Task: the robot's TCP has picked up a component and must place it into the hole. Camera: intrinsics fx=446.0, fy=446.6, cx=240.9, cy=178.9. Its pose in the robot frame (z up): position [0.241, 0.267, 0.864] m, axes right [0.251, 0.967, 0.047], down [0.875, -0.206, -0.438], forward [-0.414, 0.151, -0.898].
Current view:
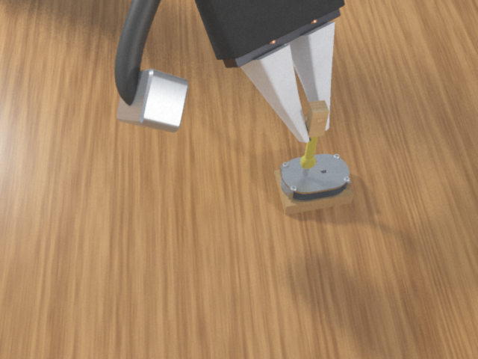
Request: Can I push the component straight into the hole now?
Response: Not yet. Roll the component 3 deg anticlockwise, as seen from its back end. Move the component 13.3 mm to the right and 9.8 mm further from the camera. Then push it straight in.

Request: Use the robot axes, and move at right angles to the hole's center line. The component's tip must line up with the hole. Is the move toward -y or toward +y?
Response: +y

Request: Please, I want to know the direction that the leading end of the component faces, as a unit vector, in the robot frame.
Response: [0.19, -0.01, -0.98]

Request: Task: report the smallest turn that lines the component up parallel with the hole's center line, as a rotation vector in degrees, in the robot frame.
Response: [0, 0, 0]
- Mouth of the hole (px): [323, 171]
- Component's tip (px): [305, 175]
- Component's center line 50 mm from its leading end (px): [314, 131]
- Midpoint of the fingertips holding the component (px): [314, 135]
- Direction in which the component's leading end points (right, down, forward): [-0.01, 0.60, 0.80]
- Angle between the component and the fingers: 34 deg
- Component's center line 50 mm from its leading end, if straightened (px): [314, 131]
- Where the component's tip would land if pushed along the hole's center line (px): [304, 177]
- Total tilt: 0 deg
